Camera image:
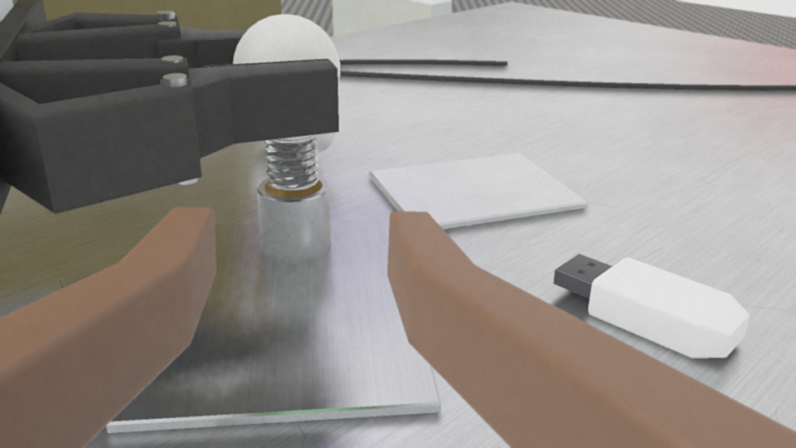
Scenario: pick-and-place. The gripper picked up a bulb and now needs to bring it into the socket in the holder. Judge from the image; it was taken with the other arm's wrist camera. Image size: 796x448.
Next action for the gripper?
It's lined up and straight, so guide it straight in.
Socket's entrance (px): [293, 185]
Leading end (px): [292, 181]
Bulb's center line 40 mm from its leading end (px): [285, 29]
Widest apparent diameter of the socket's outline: 58 px
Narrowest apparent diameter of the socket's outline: 23 px
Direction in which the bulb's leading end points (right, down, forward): [-0.01, 0.90, 0.43]
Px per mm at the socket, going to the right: 3.8
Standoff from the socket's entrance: 1 mm
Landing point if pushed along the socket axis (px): [293, 185]
